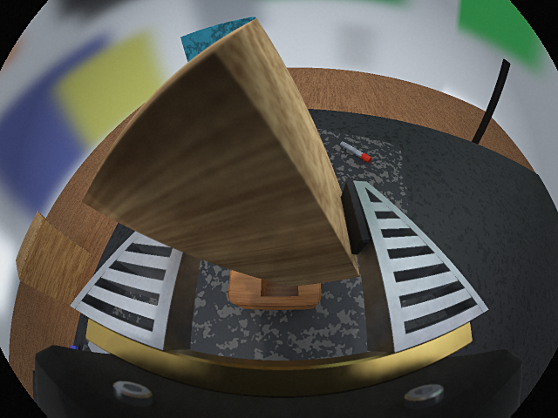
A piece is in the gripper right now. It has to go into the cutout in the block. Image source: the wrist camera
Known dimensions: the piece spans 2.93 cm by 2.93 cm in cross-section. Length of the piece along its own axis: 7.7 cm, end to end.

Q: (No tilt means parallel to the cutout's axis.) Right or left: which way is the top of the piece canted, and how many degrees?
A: Left, 21 degrees
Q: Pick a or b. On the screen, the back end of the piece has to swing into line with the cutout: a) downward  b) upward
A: b
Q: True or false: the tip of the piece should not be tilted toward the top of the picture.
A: True
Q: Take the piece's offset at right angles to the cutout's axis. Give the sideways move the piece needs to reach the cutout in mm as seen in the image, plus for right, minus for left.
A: -24.7 mm
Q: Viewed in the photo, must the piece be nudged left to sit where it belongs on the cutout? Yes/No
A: Yes
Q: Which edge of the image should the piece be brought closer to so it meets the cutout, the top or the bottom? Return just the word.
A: top
